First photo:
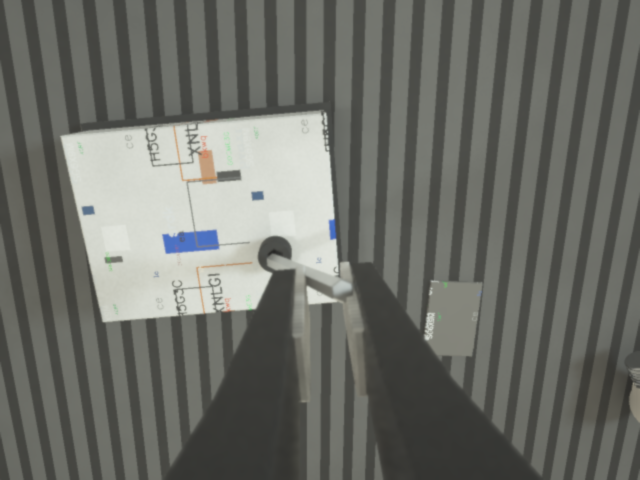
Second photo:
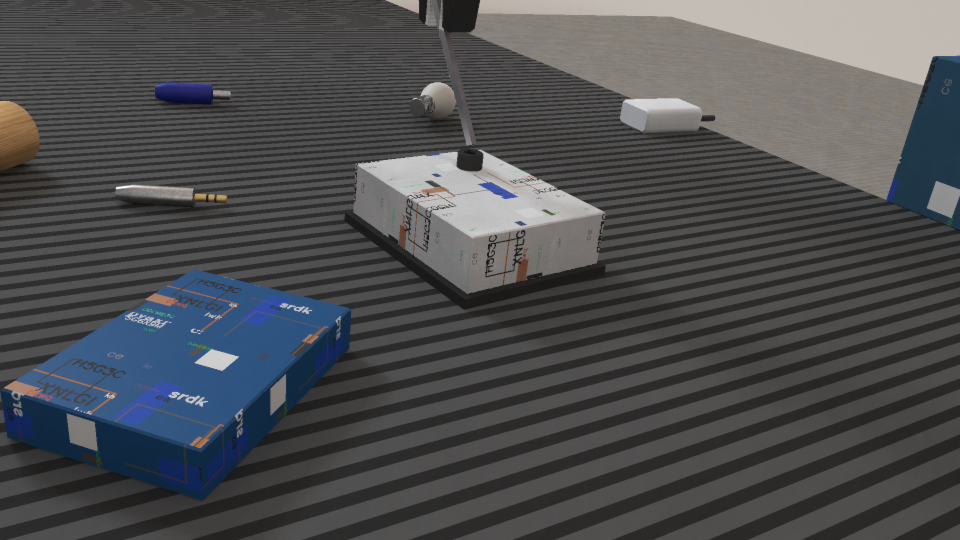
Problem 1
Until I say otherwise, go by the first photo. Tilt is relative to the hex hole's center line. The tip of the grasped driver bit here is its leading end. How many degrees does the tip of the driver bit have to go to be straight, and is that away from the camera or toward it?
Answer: 17°, toward the camera
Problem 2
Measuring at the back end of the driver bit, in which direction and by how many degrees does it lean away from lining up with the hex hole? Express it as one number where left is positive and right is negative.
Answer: -11°
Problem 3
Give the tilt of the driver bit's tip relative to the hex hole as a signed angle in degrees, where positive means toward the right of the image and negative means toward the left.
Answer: -11°
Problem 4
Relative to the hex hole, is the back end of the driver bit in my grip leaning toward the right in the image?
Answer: Yes
